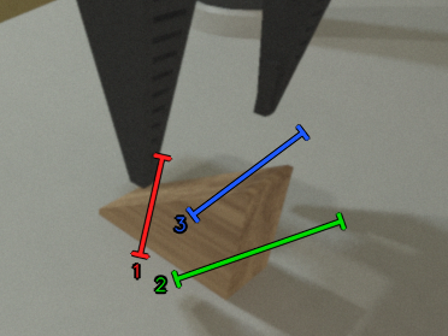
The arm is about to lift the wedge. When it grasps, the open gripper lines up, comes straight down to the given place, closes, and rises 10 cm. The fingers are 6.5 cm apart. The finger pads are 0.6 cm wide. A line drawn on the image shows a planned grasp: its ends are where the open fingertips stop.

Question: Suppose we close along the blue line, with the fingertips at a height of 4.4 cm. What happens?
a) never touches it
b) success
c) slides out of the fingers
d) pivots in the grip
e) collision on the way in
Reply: a
